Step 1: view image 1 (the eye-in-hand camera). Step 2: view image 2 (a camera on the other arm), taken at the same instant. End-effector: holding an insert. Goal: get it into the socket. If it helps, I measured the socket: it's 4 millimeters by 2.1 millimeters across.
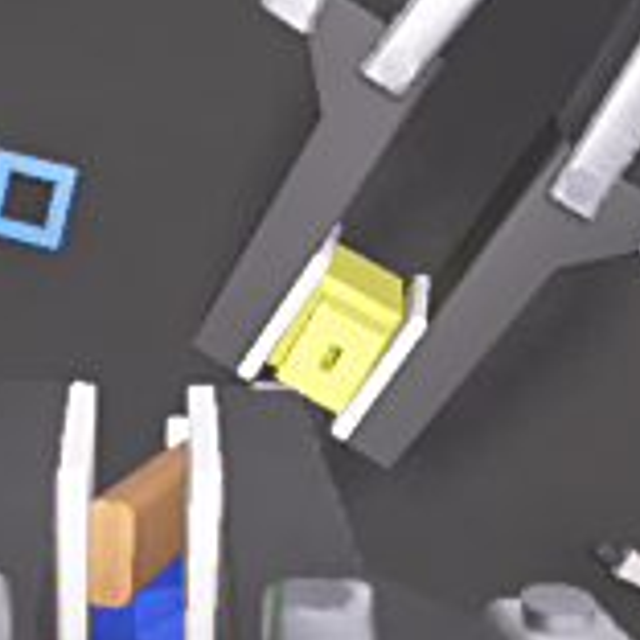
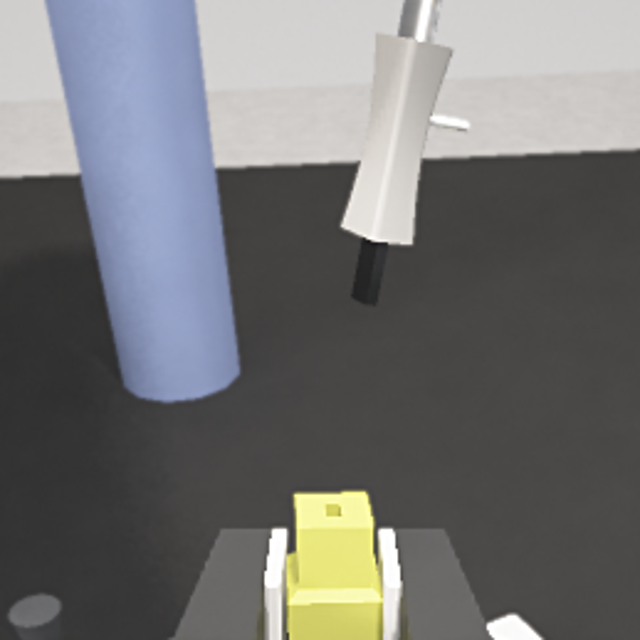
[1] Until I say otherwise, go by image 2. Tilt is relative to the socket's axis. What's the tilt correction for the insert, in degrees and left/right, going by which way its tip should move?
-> 10° right
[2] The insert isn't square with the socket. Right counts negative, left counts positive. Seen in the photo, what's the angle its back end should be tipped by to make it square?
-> 10°
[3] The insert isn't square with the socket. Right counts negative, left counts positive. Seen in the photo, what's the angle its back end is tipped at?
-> -10°
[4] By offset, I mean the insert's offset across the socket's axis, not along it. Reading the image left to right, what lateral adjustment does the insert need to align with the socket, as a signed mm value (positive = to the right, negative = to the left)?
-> -3.6 mm
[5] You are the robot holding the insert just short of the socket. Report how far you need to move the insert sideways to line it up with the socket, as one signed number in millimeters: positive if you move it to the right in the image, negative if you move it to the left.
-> -3.6 mm
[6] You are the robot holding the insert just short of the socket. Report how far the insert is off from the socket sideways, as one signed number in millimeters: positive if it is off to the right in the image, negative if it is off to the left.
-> +3.6 mm
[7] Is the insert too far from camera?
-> Yes
